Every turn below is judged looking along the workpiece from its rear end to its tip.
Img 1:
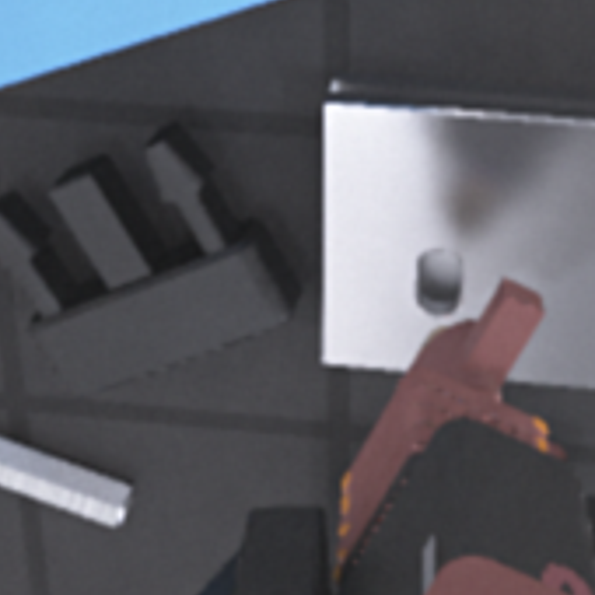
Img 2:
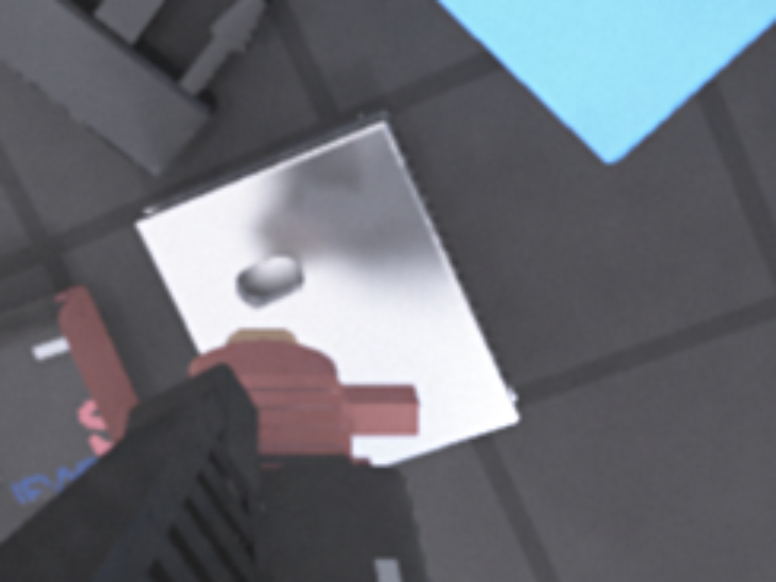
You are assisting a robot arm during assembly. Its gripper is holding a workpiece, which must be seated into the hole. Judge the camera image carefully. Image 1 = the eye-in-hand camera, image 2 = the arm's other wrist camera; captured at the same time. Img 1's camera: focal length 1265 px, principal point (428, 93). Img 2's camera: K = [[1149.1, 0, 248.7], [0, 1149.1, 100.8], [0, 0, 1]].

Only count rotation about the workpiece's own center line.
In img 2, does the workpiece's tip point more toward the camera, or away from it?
away
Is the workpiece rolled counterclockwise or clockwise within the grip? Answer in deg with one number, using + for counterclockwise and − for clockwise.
-30
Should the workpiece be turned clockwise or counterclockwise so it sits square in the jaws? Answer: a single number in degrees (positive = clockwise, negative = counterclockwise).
-30
